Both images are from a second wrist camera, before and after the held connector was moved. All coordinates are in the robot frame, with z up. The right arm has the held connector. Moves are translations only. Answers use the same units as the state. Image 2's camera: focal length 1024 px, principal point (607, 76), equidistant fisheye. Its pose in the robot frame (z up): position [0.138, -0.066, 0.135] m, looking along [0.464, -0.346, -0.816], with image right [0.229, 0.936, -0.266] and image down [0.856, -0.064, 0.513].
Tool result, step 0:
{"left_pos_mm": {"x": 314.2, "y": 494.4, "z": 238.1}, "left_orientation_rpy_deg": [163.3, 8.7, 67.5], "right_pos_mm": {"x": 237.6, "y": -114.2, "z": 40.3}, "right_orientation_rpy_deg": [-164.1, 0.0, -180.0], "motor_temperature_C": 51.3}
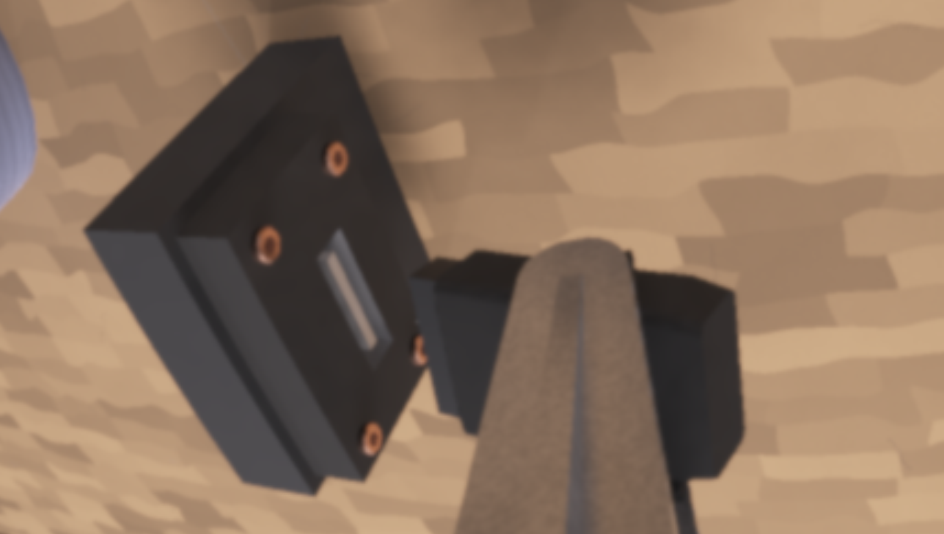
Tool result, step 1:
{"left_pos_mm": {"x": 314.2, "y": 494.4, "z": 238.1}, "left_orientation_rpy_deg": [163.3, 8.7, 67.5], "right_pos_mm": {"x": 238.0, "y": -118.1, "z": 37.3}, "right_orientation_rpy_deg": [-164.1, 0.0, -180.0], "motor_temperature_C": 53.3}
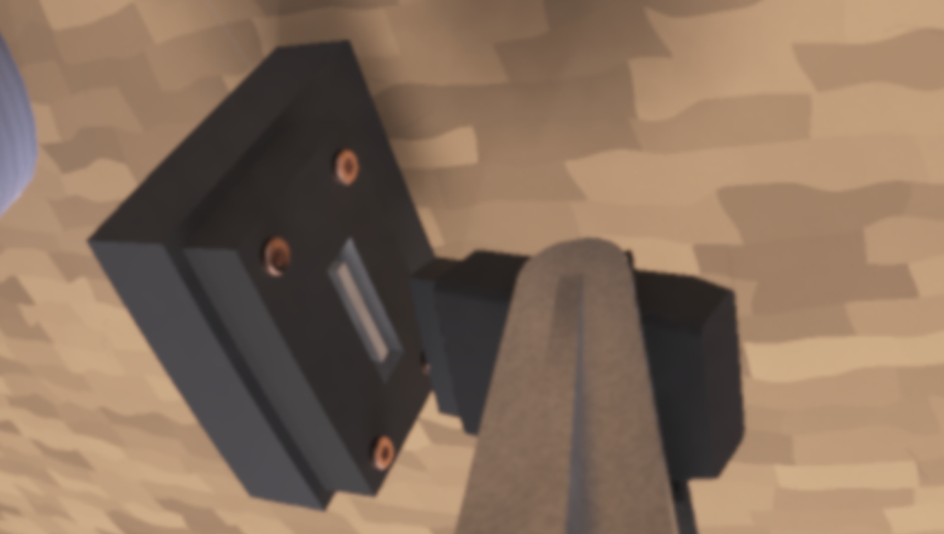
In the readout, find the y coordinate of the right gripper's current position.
-118.1

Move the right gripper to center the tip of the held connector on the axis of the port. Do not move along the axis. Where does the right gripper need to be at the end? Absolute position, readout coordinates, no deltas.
{"x": 234.7, "y": -118.1, "z": 36.4}
